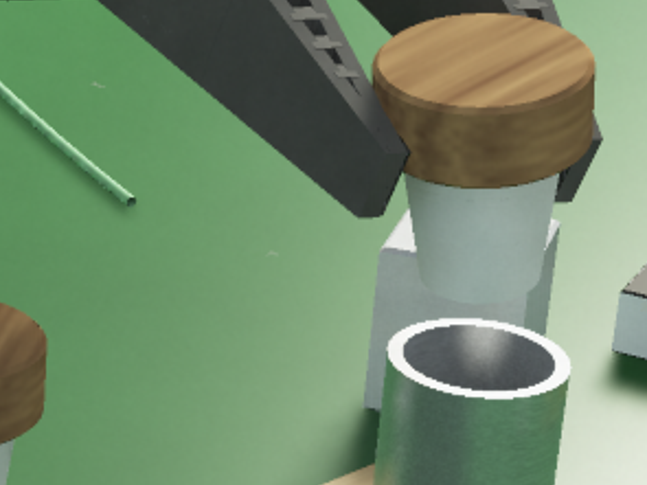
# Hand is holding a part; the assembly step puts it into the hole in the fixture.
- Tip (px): (479, 272)
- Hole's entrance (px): (478, 357)
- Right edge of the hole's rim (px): (555, 366)
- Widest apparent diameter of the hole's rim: 155 px
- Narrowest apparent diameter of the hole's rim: 65 px
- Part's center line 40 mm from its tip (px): (482, 71)
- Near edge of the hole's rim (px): (474, 390)
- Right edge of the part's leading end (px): (540, 274)
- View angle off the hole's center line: 64.7°
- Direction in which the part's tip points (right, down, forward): [0.09, 0.84, 0.54]
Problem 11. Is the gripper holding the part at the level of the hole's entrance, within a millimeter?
No
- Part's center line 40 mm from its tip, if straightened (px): (505, 60)
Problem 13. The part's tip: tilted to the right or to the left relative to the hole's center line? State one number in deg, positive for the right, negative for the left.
5.1
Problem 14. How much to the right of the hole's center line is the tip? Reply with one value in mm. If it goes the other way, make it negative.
-1.6
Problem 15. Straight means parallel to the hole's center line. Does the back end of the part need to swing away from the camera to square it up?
Yes
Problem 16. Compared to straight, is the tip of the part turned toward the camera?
No
